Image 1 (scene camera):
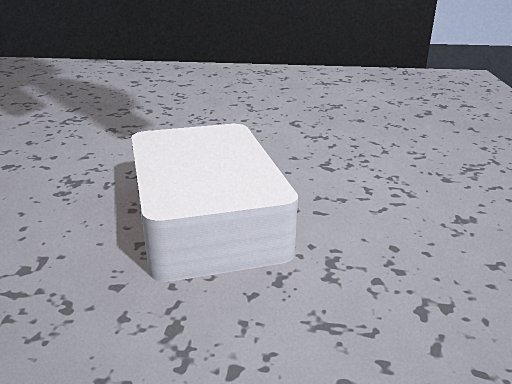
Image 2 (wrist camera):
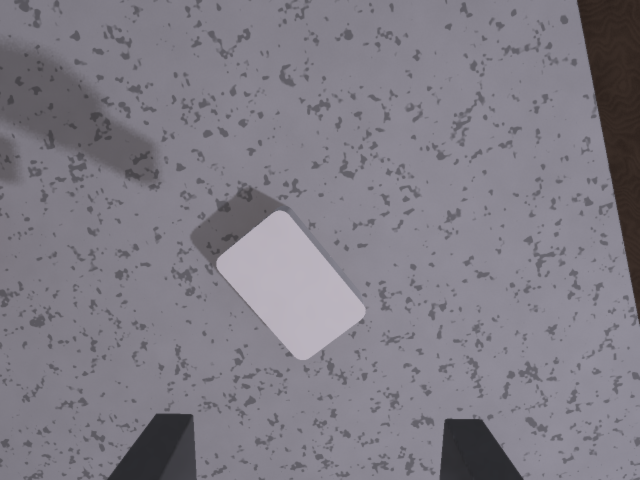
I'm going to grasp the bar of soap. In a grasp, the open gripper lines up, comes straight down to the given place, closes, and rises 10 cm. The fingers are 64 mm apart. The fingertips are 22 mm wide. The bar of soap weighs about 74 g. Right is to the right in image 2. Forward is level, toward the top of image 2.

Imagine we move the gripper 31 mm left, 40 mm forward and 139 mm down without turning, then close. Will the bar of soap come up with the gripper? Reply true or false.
false

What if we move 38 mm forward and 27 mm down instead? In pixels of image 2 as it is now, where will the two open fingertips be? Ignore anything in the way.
(215, 279) and (423, 282)

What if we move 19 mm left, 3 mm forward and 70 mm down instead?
(202, 328) and (350, 331)
